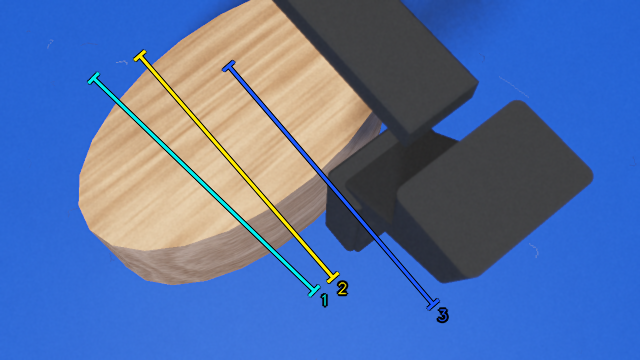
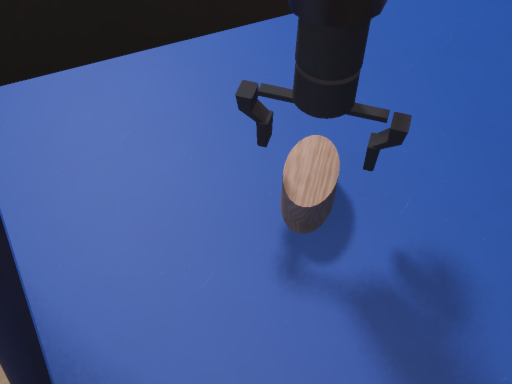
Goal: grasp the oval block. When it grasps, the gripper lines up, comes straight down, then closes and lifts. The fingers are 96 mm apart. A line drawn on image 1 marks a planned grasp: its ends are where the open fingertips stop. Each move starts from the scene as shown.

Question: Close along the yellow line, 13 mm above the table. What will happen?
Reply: It's held firmly, and lifts cleanly.

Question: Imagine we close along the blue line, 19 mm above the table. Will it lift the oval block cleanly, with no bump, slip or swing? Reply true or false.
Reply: false
